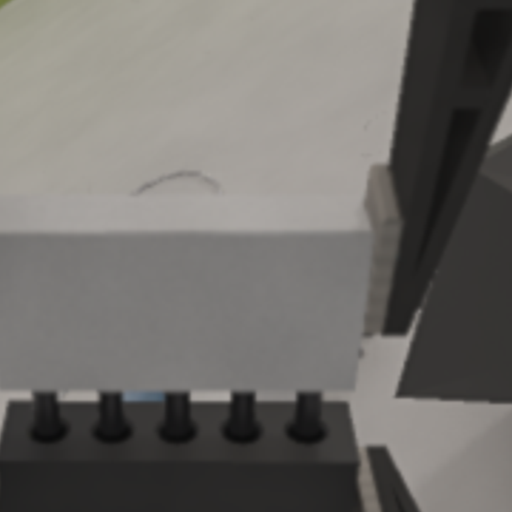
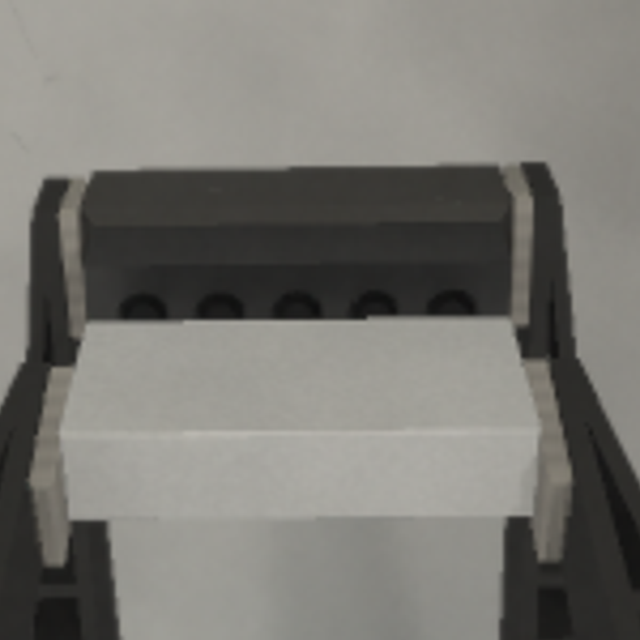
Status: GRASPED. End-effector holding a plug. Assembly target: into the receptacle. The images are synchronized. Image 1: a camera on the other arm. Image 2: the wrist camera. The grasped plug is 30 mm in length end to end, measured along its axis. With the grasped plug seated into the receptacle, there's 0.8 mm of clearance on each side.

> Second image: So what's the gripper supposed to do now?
It's lined up and straight, so guide it straight in.
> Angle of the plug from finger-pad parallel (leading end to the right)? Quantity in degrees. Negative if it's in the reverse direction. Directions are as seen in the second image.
0
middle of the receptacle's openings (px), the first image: (177, 429)
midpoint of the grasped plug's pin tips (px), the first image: (177, 427)
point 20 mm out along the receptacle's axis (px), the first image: (175, 291)
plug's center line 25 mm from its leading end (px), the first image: (175, 249)
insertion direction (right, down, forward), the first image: [0.01, 0.80, 0.59]
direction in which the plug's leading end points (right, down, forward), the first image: [0.01, 0.80, 0.59]
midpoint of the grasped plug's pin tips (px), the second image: (297, 316)
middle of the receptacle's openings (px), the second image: (297, 315)
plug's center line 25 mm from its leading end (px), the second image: (299, 448)
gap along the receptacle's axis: 0.3 mm
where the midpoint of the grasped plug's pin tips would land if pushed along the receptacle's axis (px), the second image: (297, 315)
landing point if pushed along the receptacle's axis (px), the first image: (177, 429)
